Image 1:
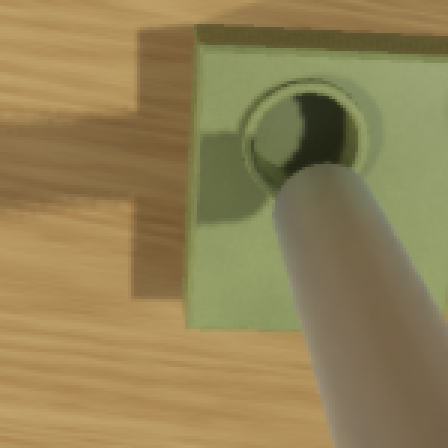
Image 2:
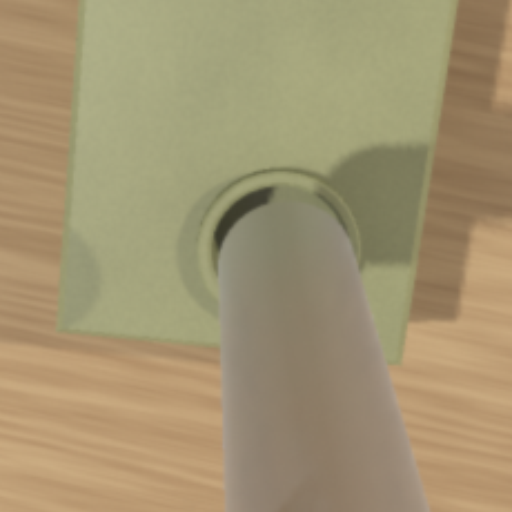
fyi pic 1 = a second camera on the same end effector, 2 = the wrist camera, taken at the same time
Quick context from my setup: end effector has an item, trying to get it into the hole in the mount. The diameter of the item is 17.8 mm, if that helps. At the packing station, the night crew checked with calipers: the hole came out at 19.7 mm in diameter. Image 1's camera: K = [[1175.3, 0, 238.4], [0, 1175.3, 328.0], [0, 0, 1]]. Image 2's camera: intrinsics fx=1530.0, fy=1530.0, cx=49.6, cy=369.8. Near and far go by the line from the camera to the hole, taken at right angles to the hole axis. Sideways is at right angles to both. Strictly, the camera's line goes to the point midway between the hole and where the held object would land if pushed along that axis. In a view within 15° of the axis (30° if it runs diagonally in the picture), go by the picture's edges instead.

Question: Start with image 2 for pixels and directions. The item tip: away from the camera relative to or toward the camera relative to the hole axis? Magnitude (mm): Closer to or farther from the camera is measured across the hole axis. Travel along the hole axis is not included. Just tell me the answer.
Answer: 4.9 mm toward

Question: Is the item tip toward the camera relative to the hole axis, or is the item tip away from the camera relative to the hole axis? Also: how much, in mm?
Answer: 4.9 mm toward

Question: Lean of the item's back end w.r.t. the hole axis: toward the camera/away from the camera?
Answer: away

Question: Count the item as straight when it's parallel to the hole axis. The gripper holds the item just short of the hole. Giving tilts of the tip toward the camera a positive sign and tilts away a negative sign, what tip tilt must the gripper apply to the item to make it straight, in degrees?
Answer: -2.1°

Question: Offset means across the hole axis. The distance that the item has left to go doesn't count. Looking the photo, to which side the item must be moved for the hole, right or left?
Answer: Left

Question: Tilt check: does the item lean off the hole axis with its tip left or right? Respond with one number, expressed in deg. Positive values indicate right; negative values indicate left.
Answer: -0.8

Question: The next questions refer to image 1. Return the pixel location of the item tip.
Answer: (324, 214)

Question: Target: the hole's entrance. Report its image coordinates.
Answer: (307, 145)

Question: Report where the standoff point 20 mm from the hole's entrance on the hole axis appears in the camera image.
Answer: (322, 178)

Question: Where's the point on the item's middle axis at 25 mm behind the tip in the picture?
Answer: (345, 264)

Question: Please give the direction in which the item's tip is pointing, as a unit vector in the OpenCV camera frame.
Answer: [-0.06, -0.39, 0.92]

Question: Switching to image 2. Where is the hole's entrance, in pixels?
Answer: (278, 252)

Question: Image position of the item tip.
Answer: (285, 266)

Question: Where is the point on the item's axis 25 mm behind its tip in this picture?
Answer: (296, 333)

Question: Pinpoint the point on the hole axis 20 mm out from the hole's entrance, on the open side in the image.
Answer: (282, 292)

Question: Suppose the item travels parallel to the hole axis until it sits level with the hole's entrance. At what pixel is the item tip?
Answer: (280, 219)

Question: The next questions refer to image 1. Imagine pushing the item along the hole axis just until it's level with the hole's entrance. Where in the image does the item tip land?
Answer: (306, 171)
